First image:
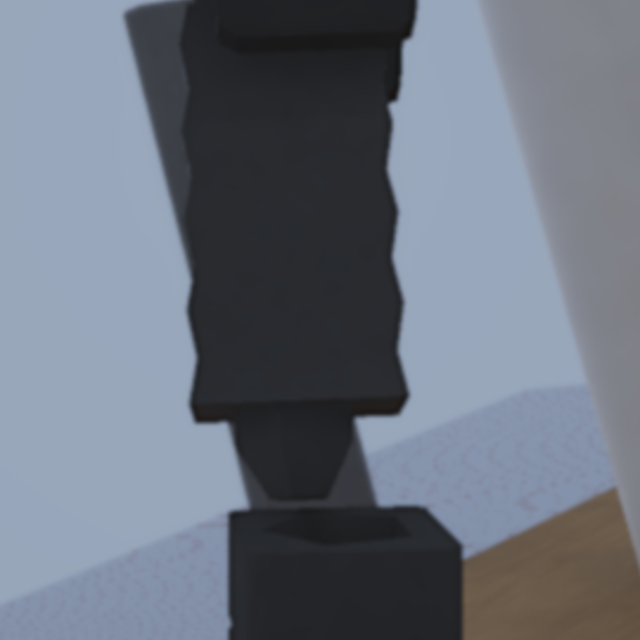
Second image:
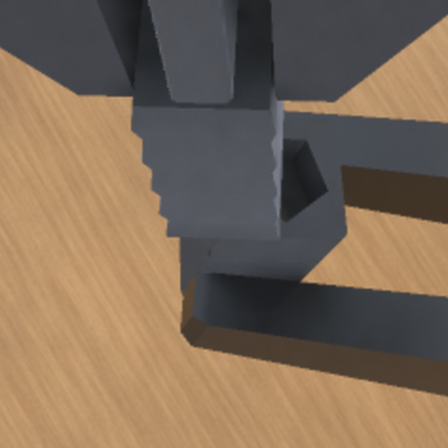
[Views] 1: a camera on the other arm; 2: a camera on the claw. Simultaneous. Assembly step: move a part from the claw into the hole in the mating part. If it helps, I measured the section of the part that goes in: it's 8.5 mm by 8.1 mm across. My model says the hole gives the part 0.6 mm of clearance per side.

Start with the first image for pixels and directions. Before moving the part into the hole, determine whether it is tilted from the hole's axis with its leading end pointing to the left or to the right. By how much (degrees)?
Right, 3°

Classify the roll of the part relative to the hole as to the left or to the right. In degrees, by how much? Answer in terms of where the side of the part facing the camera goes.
Left, 6°

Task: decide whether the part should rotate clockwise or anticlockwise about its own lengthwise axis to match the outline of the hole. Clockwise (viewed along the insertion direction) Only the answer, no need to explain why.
Anticlockwise

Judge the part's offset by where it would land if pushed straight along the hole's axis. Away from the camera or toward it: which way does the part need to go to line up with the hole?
toward

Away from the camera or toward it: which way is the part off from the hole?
away

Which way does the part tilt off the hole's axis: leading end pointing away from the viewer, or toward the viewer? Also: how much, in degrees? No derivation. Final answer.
Toward, 16°

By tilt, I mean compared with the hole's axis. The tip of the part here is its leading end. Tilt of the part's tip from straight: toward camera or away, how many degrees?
Toward, 16°

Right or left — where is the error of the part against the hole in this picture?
Left
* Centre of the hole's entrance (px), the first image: [340, 527]
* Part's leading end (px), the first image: [302, 498]
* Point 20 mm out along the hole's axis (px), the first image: [340, 223]
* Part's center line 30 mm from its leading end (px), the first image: [284, 85]
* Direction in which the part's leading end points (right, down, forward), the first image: [0.04, 0.96, -0.28]
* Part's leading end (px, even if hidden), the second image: [229, 186]
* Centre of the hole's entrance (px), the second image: [282, 175]
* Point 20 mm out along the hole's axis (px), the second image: [342, 93]
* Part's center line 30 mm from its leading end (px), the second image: [210, 53]
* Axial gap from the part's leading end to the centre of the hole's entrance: 0.7 mm
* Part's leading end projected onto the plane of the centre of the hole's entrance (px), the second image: [228, 189]
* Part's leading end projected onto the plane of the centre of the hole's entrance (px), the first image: [302, 509]

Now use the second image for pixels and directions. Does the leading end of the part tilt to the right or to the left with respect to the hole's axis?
Right

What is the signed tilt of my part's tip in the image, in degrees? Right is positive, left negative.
16°
